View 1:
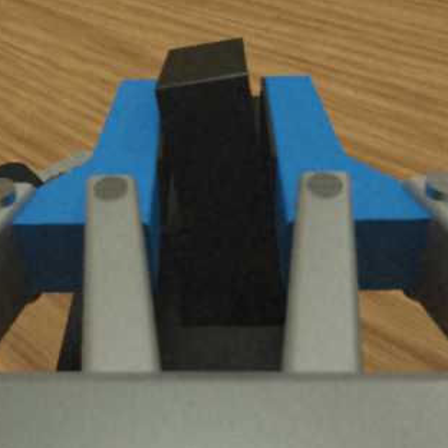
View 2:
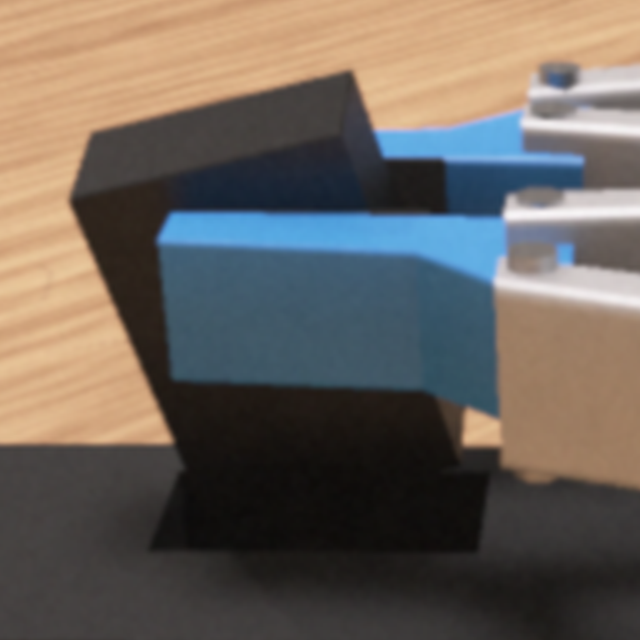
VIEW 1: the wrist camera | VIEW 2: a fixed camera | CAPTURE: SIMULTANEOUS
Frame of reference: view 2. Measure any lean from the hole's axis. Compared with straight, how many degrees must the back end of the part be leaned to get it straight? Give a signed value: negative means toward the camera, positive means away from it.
+7°
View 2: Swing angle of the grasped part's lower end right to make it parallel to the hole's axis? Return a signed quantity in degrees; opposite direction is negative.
-15
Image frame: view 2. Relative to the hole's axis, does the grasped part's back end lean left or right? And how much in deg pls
Left, 15 degrees
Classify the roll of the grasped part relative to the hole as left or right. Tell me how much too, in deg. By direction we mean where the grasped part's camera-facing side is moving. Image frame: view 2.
0 degrees
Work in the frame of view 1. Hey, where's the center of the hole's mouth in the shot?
(235, 257)
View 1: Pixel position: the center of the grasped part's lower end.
(235, 244)
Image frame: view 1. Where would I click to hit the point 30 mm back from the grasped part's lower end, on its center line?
(209, 93)
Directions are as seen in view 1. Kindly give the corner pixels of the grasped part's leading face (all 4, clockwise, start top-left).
(201, 215), (268, 206), (279, 279), (195, 289)
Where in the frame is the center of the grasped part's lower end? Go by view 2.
(340, 458)
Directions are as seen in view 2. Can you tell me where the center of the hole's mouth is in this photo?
(324, 510)
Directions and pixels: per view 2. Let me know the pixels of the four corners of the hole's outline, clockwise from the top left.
(178, 469), (491, 471), (478, 552), (146, 551)
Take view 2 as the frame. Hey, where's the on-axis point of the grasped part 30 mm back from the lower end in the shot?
(234, 191)
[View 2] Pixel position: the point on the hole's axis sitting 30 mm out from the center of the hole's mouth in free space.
(301, 222)
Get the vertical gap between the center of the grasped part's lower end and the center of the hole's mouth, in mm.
6 mm
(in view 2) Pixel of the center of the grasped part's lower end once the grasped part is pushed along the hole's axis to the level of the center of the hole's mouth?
(344, 510)
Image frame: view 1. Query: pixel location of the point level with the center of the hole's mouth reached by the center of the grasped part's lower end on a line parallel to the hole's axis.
(235, 264)
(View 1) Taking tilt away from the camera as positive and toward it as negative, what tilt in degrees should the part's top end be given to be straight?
-14°
